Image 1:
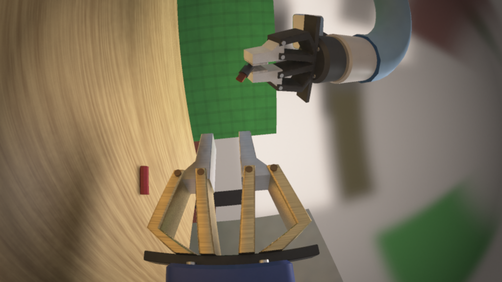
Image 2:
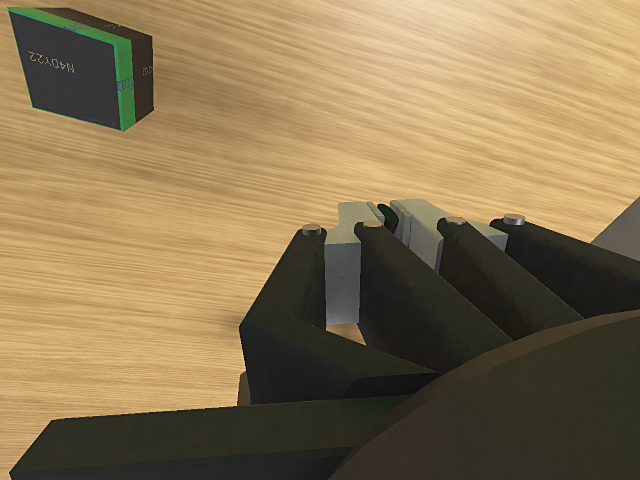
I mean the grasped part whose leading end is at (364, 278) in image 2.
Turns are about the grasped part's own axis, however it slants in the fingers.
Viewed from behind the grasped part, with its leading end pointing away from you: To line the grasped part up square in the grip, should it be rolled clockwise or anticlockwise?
Clockwise
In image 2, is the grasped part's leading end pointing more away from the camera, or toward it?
Away
